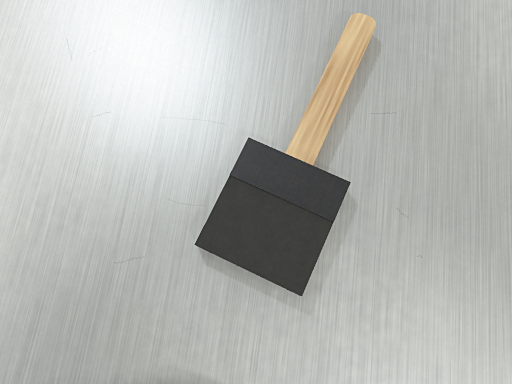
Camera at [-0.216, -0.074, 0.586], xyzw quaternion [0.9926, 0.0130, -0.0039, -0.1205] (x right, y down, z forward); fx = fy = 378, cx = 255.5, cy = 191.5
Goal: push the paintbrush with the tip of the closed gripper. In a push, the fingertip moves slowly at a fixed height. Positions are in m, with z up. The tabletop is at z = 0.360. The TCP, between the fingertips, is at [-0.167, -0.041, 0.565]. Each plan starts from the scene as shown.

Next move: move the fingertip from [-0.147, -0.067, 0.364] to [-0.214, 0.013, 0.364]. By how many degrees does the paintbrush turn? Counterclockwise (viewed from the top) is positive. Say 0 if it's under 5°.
-16

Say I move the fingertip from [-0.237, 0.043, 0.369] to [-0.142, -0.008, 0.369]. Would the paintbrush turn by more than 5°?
Yes
